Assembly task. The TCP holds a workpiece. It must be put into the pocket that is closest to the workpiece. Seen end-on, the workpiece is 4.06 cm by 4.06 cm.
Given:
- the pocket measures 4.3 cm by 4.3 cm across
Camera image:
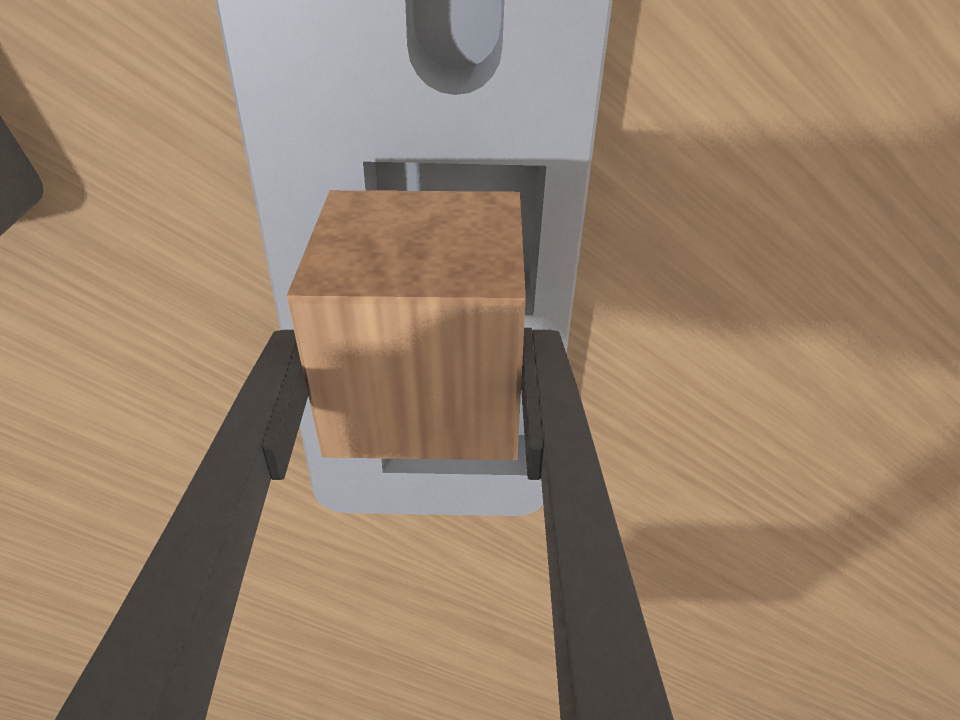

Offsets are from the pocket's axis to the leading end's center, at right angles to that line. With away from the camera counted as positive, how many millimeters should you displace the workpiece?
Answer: 2.1 mm

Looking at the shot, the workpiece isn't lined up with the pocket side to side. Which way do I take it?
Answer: Right

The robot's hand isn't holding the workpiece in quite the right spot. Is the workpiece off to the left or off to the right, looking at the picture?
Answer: It's off to the left.

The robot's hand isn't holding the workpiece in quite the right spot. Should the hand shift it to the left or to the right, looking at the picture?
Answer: It should shift it to the right.
